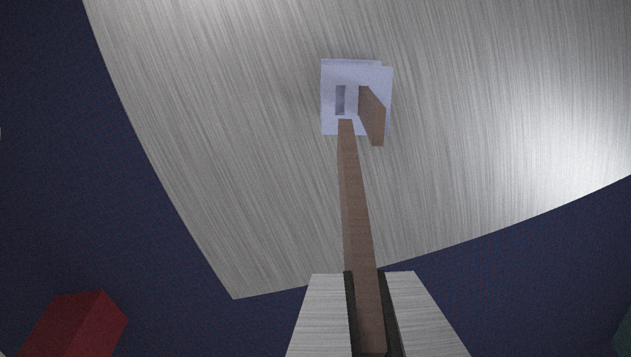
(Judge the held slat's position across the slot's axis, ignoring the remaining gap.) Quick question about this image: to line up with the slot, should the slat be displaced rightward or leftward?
It should be displaced rightward.

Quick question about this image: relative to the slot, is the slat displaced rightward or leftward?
It's displaced leftward.

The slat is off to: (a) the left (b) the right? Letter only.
a

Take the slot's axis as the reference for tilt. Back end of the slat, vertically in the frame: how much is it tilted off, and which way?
11.4°, down

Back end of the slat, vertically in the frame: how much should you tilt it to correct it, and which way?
11.4°, up
